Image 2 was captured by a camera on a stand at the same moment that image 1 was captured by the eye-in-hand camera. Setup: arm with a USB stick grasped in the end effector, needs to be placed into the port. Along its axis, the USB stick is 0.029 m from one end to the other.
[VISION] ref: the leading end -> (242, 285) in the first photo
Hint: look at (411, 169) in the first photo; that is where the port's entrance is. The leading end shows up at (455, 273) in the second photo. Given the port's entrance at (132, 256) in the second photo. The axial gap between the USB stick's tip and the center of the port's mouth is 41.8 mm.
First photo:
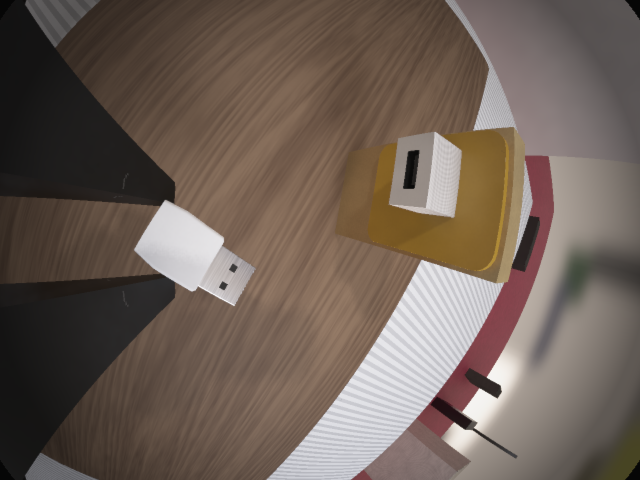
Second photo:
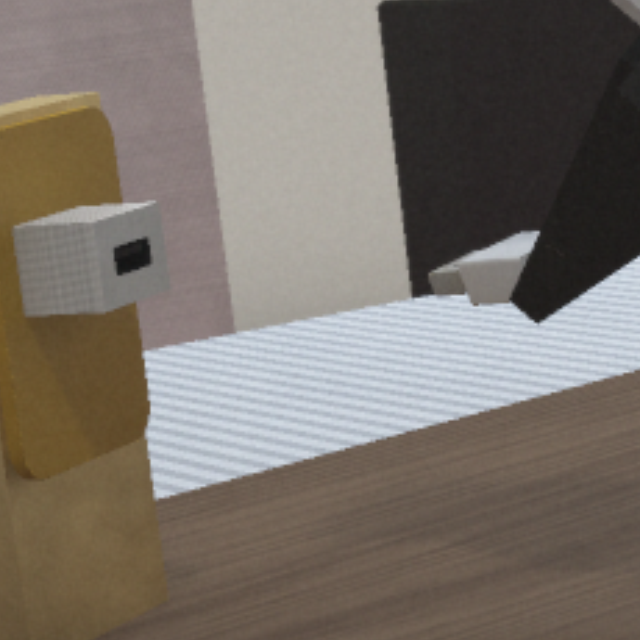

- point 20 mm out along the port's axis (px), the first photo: (360, 148)
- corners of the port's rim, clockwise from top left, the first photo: (407, 151), (419, 149), (414, 189), (402, 188)
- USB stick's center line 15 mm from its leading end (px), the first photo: (196, 257)
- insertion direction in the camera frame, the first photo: [0.88, 0.10, 0.47]
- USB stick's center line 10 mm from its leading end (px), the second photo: (488, 270)
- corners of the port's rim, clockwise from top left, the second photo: (112, 247), (148, 236), (152, 264), (116, 276)
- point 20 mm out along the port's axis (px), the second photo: (234, 250)
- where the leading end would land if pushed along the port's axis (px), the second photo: (251, 283)
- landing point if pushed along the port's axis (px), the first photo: (364, 287)
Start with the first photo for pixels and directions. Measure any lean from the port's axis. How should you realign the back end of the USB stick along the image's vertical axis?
Tilt it down
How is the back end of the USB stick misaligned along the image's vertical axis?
Tilted up
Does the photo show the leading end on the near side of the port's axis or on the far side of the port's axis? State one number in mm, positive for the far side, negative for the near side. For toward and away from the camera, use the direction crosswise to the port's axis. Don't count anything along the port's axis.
13.3
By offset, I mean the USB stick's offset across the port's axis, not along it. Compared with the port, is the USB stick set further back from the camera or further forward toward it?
Further back
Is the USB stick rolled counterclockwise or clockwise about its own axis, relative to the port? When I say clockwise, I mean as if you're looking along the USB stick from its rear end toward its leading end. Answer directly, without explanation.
counterclockwise
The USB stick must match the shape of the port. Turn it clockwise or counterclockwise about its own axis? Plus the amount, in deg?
10° clockwise
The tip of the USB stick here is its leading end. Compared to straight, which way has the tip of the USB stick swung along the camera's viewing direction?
Away from the camera
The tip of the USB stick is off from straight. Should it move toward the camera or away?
toward
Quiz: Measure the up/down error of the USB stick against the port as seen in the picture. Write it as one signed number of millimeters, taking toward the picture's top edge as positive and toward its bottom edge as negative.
-40.6 mm
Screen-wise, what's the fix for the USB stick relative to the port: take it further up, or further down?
Take it further up on the screen.
